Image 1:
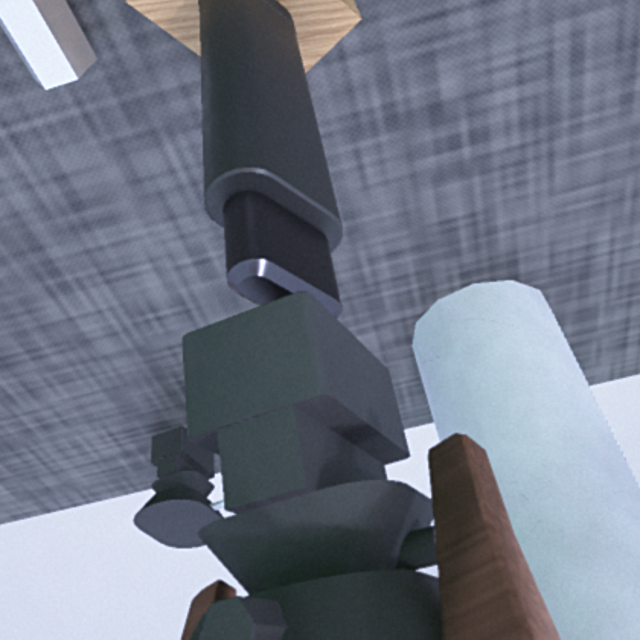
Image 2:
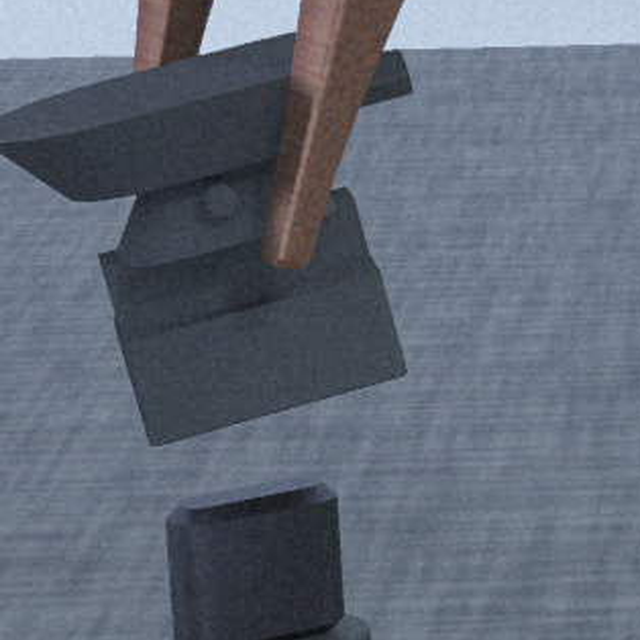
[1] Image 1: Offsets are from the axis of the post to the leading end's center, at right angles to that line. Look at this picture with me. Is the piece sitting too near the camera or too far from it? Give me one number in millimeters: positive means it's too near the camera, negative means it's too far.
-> +4 mm

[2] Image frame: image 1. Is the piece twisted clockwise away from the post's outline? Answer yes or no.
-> Yes

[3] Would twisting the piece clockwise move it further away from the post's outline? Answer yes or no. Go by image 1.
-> Yes

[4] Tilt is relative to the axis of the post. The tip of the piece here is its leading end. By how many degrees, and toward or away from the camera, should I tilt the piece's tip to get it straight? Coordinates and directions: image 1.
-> 12 degrees, away from the camera.

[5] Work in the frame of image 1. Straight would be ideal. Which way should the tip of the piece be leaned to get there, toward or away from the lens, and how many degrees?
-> Away from the lens, 12°

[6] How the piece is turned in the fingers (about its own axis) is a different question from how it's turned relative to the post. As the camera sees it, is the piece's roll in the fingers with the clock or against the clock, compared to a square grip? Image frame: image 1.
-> with the clock
